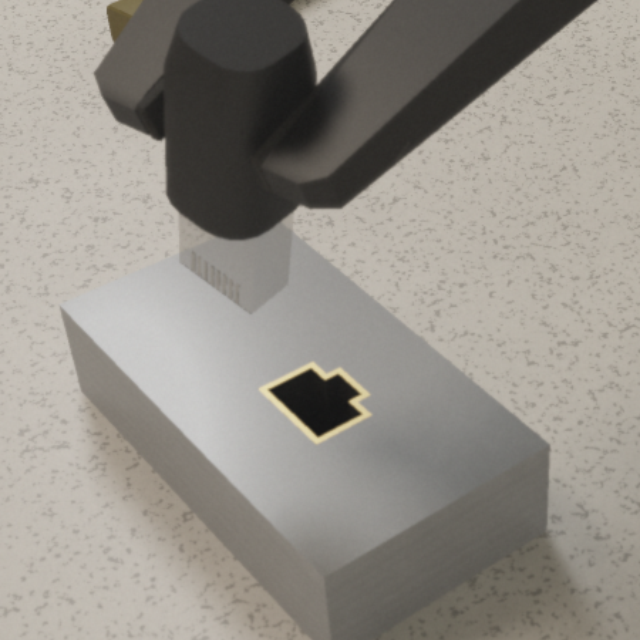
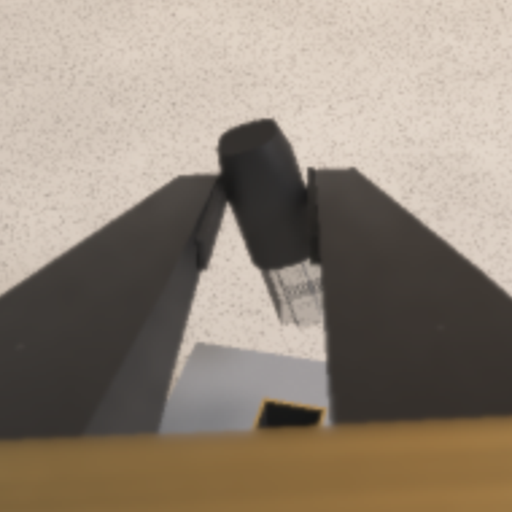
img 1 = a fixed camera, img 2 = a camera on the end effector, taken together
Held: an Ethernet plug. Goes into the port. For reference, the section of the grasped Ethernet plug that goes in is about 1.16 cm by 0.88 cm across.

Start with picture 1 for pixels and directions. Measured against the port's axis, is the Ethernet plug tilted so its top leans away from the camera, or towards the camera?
Towards

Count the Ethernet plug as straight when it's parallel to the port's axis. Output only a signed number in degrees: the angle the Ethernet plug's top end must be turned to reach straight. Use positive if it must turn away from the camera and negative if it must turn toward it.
14

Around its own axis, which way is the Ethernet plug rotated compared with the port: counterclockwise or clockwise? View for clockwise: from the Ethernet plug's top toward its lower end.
Counterclockwise

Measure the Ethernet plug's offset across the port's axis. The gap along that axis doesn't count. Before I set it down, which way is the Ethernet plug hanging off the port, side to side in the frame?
Left

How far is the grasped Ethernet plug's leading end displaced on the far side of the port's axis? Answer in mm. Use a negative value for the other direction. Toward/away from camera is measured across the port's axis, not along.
-0.6

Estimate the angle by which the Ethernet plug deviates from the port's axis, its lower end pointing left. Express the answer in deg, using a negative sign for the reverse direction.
7
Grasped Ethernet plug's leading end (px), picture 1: (233, 274)
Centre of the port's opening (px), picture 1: (314, 402)
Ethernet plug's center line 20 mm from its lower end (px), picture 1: (238, 160)
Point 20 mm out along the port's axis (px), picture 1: (301, 284)
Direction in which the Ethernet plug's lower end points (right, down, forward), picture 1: [-0.21, 0.57, 0.80]
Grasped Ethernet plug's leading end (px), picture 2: (310, 308)
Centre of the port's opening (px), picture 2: (289, 419)
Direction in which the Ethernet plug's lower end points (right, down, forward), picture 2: [0.29, 0.89, 0.34]
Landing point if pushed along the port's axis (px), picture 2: (313, 394)
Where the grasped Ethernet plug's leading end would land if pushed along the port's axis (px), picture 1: (254, 412)
